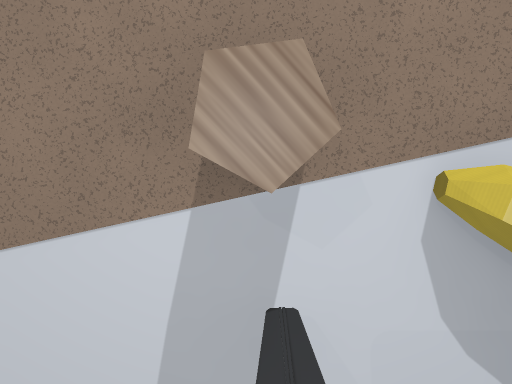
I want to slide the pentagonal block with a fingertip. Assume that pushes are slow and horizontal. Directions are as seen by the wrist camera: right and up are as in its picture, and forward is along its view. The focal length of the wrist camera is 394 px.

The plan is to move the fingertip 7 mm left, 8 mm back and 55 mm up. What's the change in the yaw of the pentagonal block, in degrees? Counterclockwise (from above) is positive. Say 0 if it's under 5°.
0

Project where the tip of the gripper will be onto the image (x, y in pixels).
[260, 135]

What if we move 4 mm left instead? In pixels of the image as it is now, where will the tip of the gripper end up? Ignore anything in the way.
[269, 312]

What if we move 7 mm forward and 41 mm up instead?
[280, 183]

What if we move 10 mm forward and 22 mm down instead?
[279, 369]
